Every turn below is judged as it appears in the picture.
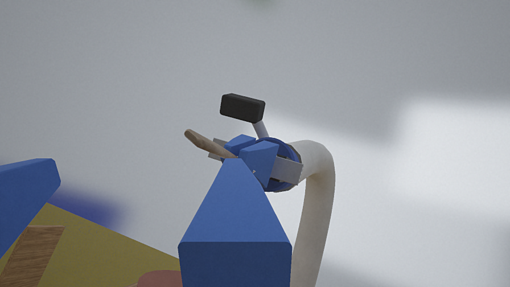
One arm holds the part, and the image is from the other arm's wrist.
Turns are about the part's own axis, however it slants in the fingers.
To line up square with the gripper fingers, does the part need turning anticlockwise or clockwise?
Anticlockwise
